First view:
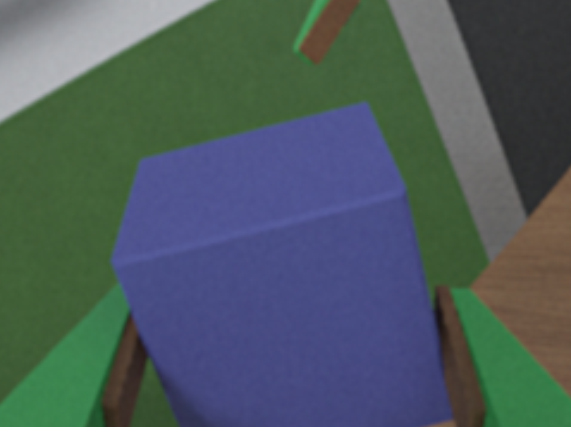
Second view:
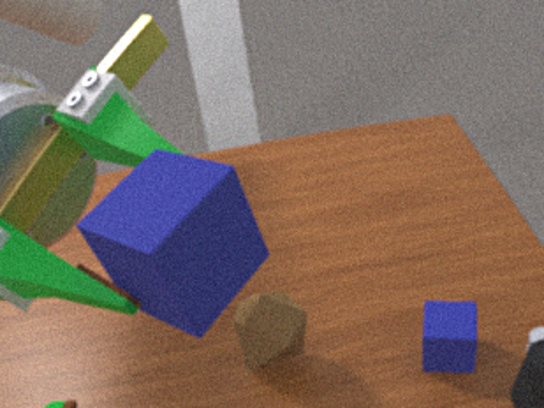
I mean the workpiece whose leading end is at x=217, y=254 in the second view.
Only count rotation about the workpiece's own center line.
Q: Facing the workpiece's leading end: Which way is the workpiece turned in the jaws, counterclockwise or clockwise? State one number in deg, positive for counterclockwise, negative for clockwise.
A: -15

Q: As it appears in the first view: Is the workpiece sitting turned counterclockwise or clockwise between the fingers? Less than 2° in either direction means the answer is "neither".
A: Counterclockwise

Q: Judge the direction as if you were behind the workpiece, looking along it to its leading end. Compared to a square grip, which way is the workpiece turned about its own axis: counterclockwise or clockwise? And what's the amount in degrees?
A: Counterclockwise, 15°

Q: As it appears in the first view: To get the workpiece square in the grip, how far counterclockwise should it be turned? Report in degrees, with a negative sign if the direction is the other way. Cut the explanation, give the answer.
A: -15

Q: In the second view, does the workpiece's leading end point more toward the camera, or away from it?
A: Toward
